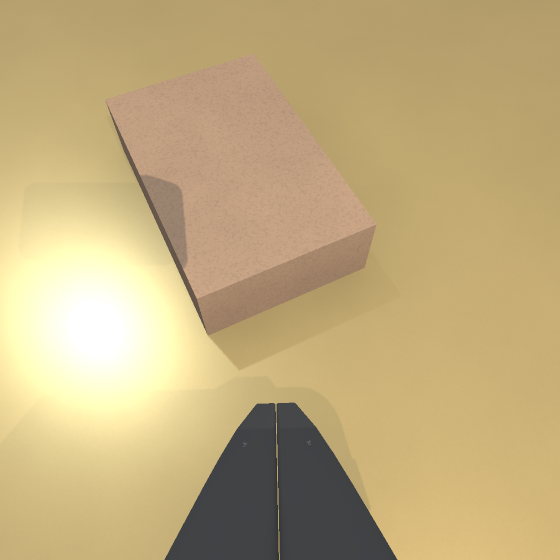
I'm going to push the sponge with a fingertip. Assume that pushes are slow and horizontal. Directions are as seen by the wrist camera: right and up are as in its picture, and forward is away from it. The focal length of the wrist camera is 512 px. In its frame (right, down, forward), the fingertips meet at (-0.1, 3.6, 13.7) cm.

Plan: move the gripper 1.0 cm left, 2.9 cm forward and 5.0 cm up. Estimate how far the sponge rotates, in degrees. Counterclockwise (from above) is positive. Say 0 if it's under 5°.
0

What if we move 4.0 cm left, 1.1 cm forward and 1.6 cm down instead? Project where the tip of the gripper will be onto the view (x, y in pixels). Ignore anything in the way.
(138, 459)

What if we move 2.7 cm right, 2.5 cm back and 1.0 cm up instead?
(399, 398)

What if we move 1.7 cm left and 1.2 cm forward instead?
(219, 404)

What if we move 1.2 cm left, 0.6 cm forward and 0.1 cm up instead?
(234, 407)
